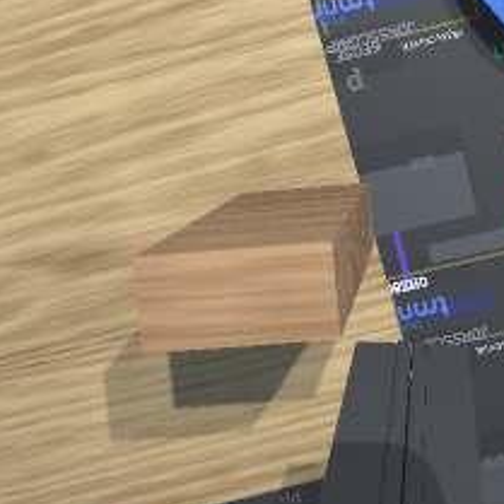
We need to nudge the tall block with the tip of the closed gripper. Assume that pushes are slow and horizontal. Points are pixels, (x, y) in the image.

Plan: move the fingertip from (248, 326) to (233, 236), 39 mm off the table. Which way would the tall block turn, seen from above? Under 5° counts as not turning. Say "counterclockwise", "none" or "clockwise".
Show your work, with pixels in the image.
In the image, it goes mostly up.
The center of mass is at (280, 249). Projected to the push's height, it's at (290, 238).
The push's line passes left of the center of mass.
Pushing up, left of the center of mass, turns it clockwise.
Answer: clockwise
